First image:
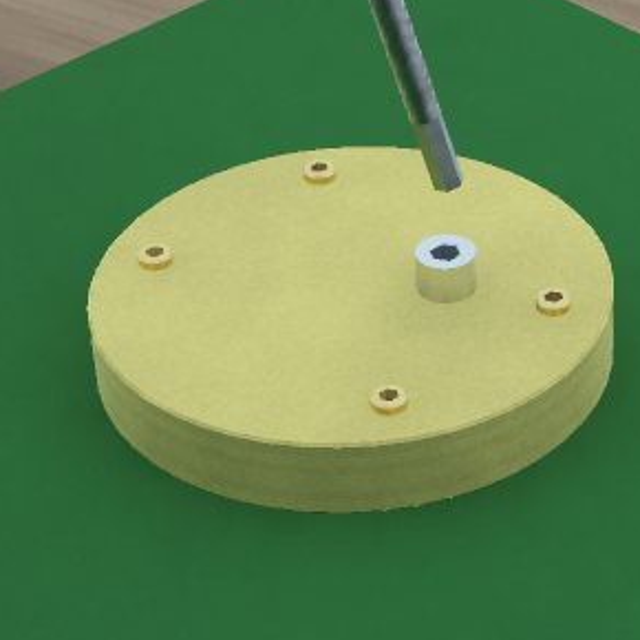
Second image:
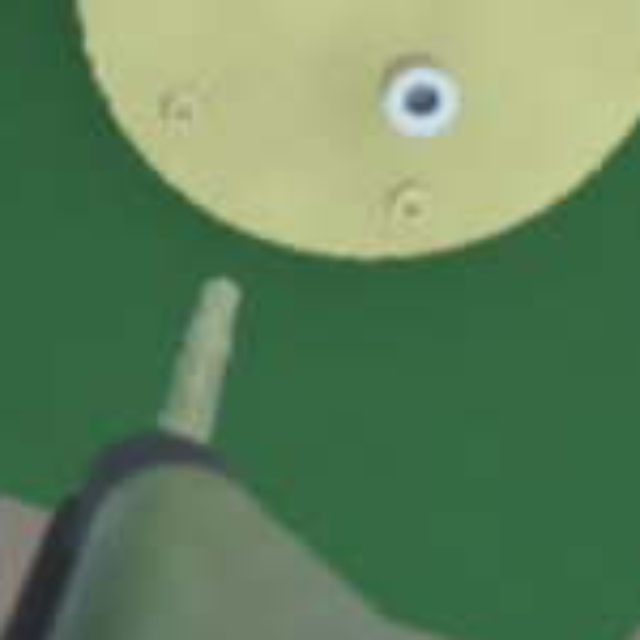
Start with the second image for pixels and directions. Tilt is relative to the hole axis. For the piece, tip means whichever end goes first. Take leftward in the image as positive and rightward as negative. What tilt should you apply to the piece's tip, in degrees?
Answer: 2.6°
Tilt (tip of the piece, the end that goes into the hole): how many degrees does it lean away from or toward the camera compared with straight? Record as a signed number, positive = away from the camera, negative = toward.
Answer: 14.2°
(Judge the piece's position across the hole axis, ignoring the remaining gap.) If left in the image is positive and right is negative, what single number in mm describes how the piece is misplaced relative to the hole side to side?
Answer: +25 mm
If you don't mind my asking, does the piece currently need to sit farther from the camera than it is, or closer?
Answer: closer
